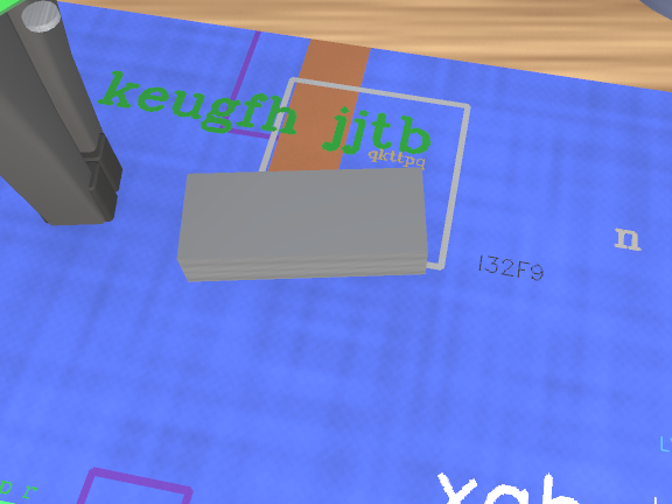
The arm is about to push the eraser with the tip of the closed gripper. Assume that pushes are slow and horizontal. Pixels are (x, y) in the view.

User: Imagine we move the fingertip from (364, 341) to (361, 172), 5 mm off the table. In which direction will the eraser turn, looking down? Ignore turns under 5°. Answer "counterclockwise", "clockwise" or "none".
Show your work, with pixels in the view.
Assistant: In the view, it goes mostly up.
The center of mass is at (306, 223).
The push's line passes right of the center of mass.
Pushing up, right of the center of mass, turns it counterclockwise.
Answer: counterclockwise
